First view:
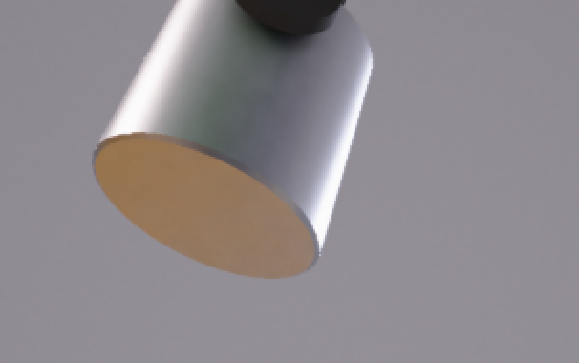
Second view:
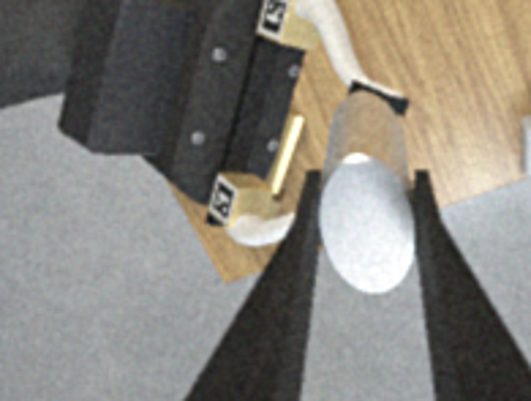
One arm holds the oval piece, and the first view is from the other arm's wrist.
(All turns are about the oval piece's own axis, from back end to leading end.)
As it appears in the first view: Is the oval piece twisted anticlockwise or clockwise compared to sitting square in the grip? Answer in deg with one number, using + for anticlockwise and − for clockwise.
-9
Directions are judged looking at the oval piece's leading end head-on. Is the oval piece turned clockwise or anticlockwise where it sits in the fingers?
clockwise
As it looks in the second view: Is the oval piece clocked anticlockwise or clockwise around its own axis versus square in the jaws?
anticlockwise
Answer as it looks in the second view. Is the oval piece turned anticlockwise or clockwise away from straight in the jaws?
anticlockwise
